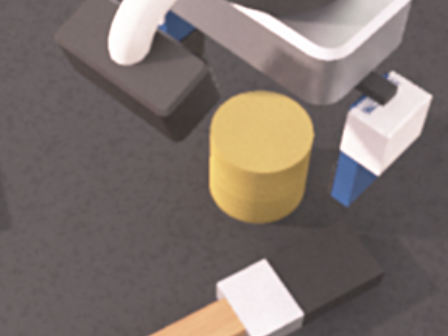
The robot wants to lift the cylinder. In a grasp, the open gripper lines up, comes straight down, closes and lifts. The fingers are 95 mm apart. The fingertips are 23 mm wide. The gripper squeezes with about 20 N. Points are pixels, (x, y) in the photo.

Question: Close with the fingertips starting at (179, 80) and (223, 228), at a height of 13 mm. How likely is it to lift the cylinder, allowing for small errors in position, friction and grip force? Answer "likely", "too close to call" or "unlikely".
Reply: unlikely
